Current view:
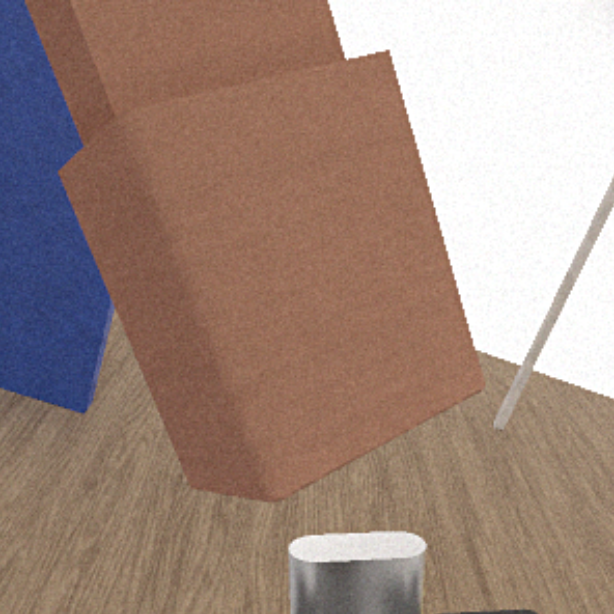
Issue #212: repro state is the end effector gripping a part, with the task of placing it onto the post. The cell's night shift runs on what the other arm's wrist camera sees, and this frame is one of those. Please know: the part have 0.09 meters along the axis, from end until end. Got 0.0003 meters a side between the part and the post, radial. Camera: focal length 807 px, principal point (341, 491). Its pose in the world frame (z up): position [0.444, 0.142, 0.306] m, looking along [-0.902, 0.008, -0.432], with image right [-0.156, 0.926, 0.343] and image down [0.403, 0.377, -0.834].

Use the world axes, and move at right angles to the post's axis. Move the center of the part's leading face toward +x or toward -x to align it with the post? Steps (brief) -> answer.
Move to the right ≈ 1.6 mm, along [-0.14, 0.93, 0.34]
Move away from the viewer ≈ 1.9 mm, along [-0.99, -0.14, -0.05]
x: 1.6 × -0.14 + 1.9 × -0.99 = -2.1 mm
Final answer: -x
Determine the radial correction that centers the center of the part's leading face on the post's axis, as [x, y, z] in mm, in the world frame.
[-2.1, 1.2, 0.5]
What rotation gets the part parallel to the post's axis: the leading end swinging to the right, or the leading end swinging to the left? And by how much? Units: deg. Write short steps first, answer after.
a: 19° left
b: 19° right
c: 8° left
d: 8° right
Leading end at (338, 439)
20 mm back along its center line: (243, 170)
If it were straight, that would be at (339, 152)
The difference has a component of 98.1 px to the left
At about 14.96 px/mm, that's 98.1 / 14.96 = 6.6 mm
Its back end leans asin(6.6 / 20) = 19° that way, so its leading end points to the right
Final answer: a
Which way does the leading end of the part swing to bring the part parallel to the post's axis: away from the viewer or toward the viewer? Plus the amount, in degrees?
6° away
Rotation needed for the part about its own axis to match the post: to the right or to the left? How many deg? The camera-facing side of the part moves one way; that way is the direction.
31° left
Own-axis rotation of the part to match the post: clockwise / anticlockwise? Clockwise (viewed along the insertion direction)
clockwise
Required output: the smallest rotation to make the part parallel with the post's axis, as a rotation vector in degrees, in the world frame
[-20, 2, 1]
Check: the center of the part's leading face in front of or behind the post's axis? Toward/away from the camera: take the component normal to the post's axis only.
in front
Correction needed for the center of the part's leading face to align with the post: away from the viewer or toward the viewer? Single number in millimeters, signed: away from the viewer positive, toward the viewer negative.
1.9
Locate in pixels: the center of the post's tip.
(357, 546)
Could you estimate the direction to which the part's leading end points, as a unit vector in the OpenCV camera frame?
[0.32, 0.90, 0.30]
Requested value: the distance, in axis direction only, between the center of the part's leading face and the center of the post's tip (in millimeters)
10.1
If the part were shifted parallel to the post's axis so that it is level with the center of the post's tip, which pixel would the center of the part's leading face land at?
(337, 557)
